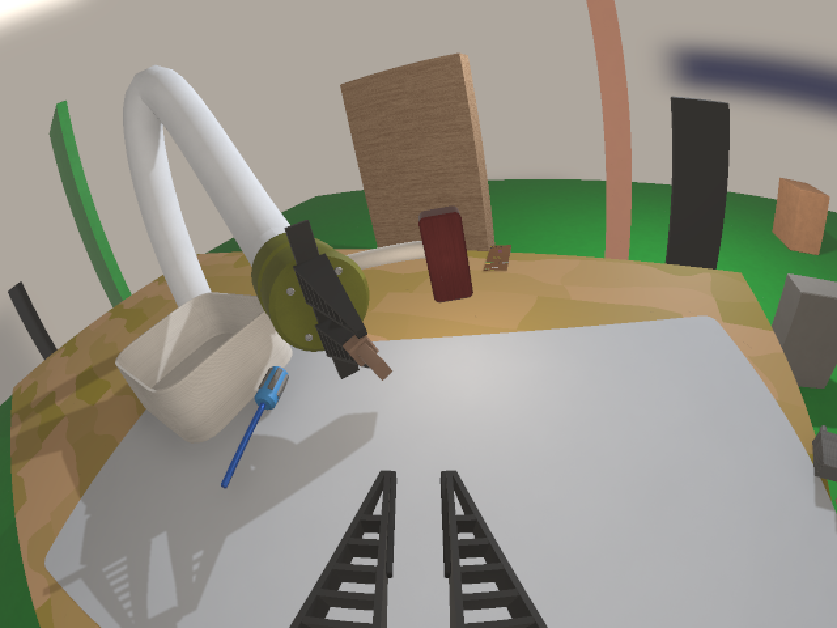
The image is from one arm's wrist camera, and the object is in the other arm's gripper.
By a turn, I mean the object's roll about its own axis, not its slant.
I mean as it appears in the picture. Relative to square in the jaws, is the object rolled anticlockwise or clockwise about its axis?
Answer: Anticlockwise
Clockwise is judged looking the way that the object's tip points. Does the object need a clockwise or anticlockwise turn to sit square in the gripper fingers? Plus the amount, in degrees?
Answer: 18.2 deg anticlockwise
